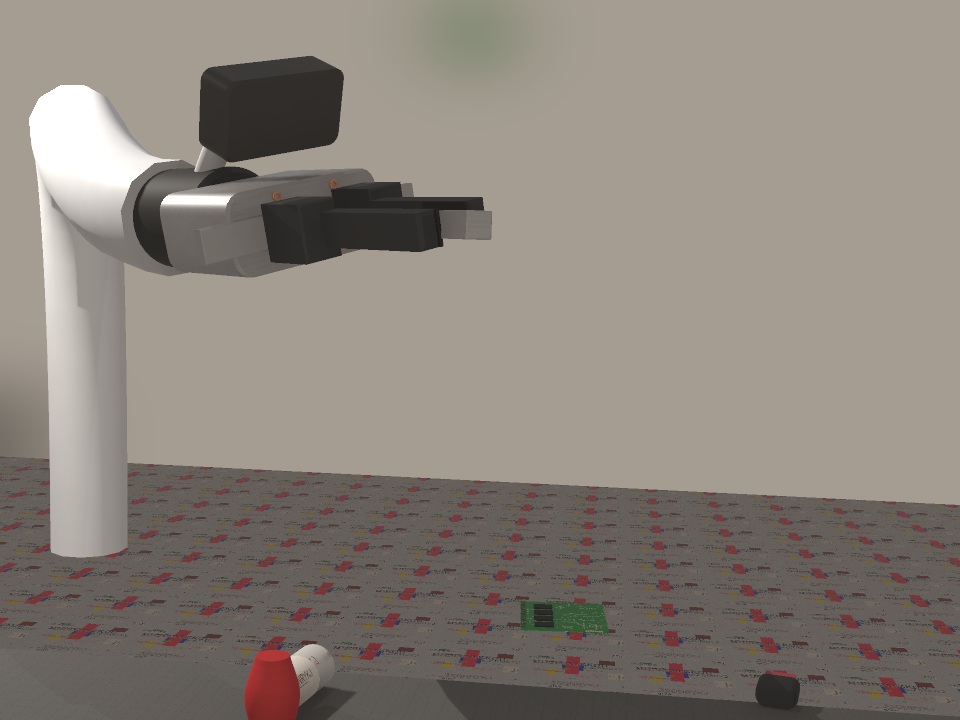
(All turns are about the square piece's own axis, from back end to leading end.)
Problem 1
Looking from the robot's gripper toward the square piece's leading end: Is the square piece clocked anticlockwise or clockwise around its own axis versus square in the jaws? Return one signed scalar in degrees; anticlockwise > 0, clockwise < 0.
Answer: 13

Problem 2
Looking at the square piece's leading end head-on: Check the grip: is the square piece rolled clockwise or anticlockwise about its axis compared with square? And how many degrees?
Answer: clockwise, 13°

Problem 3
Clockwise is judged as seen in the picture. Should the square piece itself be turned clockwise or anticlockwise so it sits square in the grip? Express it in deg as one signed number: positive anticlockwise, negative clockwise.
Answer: 13
